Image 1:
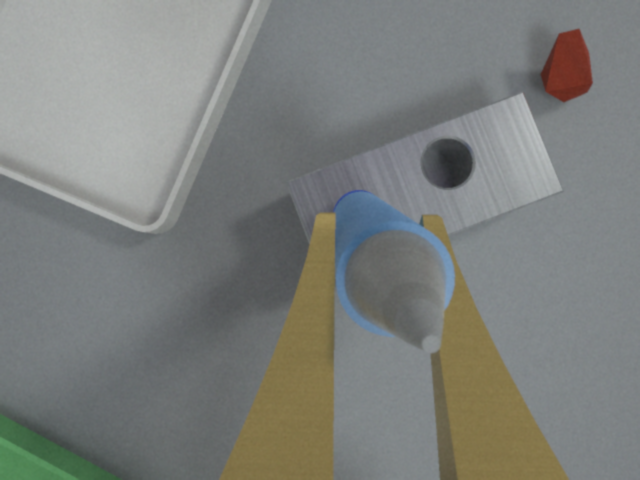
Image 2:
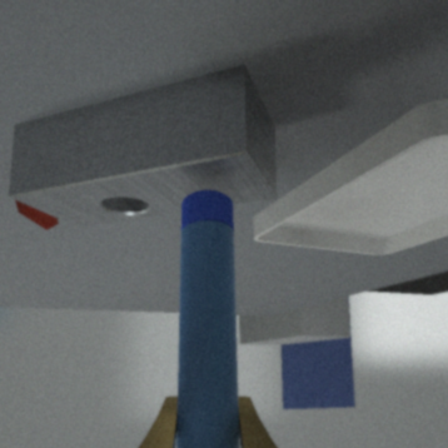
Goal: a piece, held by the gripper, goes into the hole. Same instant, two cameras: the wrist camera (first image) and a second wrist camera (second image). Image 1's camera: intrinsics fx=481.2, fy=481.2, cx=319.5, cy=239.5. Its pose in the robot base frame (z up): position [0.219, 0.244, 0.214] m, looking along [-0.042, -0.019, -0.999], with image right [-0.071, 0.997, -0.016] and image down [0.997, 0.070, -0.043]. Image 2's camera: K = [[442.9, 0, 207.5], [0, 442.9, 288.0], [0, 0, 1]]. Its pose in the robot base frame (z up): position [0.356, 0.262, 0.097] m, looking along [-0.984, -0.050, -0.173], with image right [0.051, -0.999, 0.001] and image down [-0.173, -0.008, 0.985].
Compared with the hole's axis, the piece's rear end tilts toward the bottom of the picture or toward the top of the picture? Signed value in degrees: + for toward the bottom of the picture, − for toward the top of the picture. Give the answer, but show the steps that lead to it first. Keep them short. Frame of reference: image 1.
Leading end at (358, 215)
50 mm back along its center line: (369, 234)
If it were straight, that would be at (370, 197)
The difference has a component of 36.8 px toward the bottom of the picture
At about 3.78 px/mm, that's 36.8 / 3.78 = 9.7 mm
Its rear end leans asin(9.7 / 50) = 11° that way, so its leading end points toward the top of the picture
Answer: 11
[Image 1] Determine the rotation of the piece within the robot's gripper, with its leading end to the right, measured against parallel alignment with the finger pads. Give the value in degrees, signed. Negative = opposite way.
0
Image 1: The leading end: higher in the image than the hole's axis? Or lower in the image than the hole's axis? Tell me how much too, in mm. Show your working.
Leading end at (358, 215), hole at (448, 162)
Gap along the axis ≈ 6.6 mm
Pushed straight in, it lands at (357, 217)
Its miss has a component of 54.2 px toward the bottom of the picture
Scale that way ≈ 2.61 px/mm
Offset = 54.2 / 2.61 = 20.8 mm
Answer: lower, 20.8 mm
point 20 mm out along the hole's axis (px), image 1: (462, 150)
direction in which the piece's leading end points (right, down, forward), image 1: [0.02, -0.15, 0.99]
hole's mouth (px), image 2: (125, 206)
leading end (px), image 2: (207, 202)
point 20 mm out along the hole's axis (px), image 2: (124, 253)
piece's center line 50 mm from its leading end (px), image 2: (207, 335)
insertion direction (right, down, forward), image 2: [0.00, -0.98, 0.17]
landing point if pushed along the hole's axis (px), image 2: (207, 185)
